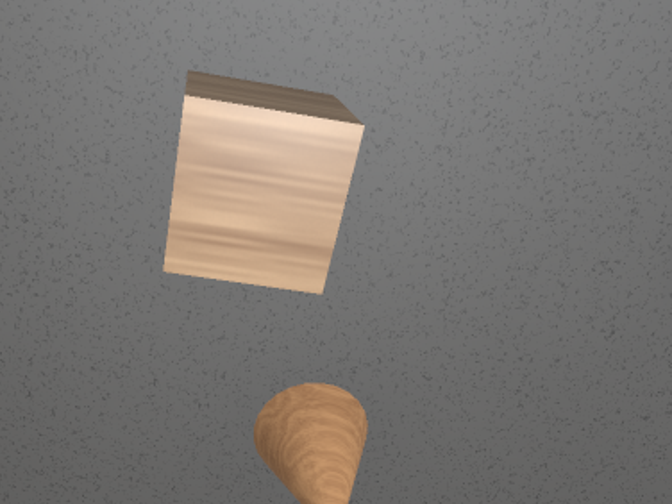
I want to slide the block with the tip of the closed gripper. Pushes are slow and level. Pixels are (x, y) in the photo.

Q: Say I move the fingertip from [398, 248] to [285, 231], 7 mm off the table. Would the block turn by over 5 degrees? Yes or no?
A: Yes
